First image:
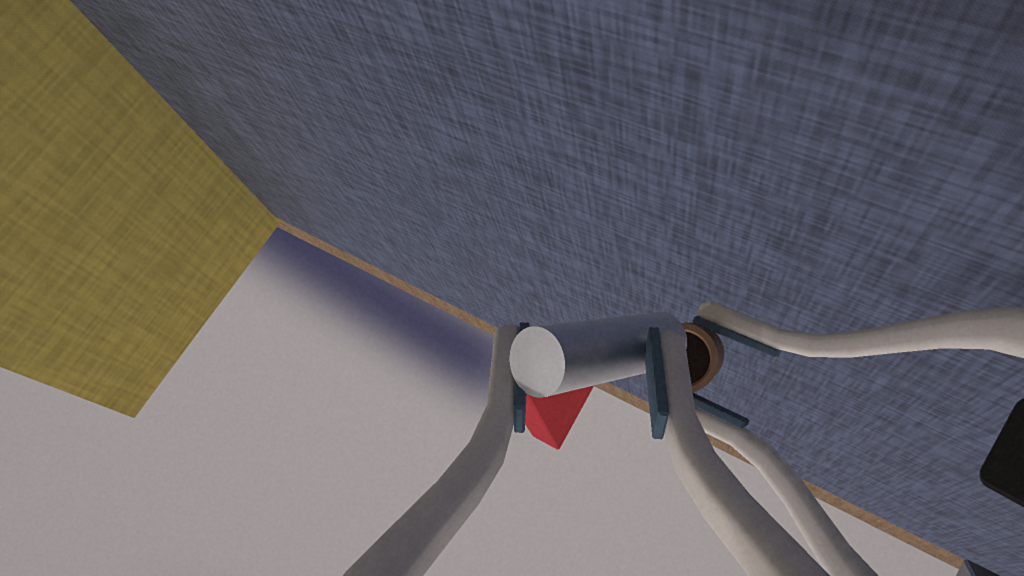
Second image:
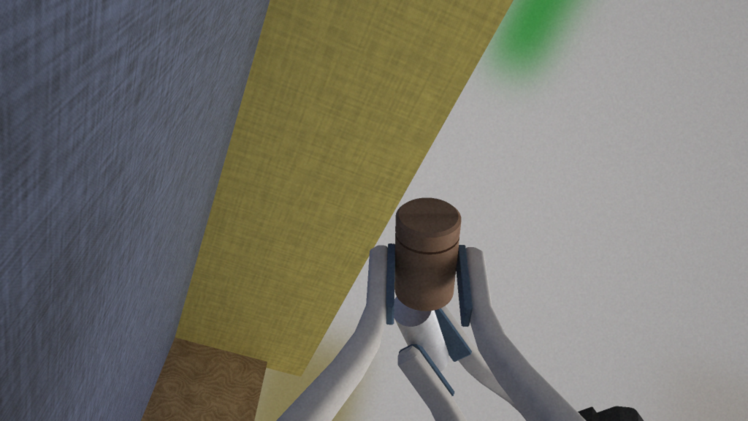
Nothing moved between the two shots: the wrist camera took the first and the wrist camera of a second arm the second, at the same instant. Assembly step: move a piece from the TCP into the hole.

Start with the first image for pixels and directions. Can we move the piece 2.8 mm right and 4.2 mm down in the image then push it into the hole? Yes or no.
No. Tilt the piece's back end 22 degrees right and 4 degrees up in the image, pivoting on its tip. Then make that move, and slide it straight in.

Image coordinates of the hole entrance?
(681, 358)

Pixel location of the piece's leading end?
(661, 339)

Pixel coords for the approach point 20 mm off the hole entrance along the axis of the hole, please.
(670, 363)

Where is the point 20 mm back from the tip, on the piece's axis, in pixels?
(606, 349)

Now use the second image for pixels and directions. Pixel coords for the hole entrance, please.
(424, 289)

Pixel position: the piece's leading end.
(411, 307)

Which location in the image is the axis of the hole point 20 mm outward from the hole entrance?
(420, 340)

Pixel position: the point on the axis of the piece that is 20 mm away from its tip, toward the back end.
(422, 334)

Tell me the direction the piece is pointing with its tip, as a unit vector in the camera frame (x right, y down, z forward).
[-0.23, -0.57, -0.79]

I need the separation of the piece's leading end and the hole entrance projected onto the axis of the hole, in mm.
11.3 mm

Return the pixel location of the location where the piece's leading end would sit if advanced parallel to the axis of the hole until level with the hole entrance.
(412, 277)

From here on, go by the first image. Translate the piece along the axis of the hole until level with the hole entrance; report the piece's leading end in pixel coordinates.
(668, 338)

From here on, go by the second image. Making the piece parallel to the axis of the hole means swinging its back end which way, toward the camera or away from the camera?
Toward

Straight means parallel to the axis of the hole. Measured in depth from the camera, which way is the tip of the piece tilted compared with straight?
Toward the camera

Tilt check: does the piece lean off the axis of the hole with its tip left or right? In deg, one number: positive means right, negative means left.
-11

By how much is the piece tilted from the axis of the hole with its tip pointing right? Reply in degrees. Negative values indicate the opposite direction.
-11
